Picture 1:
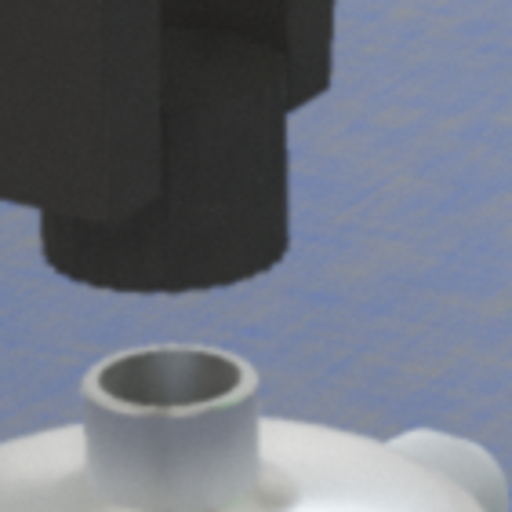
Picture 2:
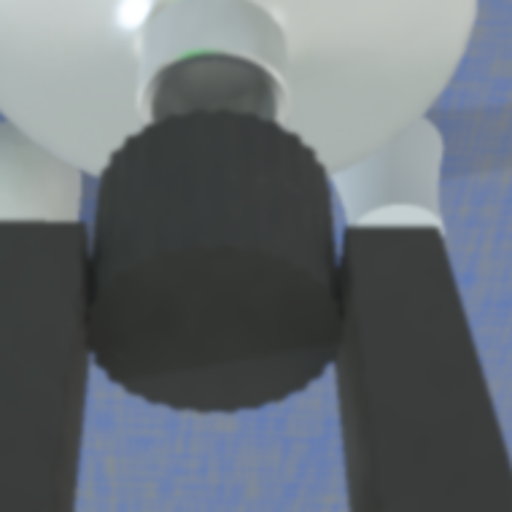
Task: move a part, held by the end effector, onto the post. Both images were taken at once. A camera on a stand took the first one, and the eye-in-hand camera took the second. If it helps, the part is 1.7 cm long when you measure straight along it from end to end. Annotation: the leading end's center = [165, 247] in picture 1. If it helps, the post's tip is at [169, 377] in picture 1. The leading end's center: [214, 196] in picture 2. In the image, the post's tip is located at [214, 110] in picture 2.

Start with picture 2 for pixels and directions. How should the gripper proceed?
It's lined up and straight, so push it straight on.
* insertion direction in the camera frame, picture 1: [0.02, 0.90, 0.44]
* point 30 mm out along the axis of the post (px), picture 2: [214, 334]
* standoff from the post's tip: 1.30 cm
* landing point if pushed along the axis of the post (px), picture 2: [214, 110]
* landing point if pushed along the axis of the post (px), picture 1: [170, 377]
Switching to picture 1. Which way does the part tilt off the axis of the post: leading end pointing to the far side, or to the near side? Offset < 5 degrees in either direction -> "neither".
neither
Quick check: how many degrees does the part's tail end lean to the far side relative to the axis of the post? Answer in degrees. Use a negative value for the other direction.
-0.1
